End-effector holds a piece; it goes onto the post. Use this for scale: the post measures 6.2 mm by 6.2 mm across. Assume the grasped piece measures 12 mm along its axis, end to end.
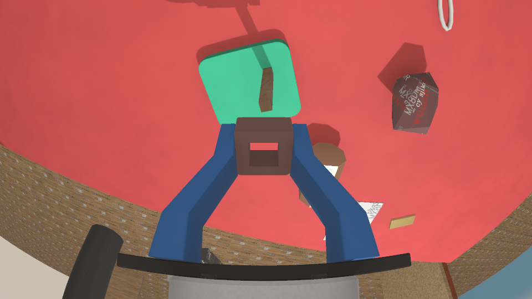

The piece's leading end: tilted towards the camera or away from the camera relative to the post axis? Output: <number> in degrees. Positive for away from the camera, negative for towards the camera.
+1
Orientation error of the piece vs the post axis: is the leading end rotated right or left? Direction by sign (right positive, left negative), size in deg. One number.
-3
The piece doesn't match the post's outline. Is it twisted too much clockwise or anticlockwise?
clockwise
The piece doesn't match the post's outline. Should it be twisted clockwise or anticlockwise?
anticlockwise
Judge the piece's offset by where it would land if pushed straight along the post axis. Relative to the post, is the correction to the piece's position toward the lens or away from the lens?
Toward the lens
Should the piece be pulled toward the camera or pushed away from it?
pulled
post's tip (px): (265, 106)
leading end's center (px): (263, 139)
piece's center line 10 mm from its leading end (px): (263, 152)
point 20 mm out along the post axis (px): (263, 127)
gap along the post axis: 19.8 mm
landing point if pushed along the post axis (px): (265, 117)
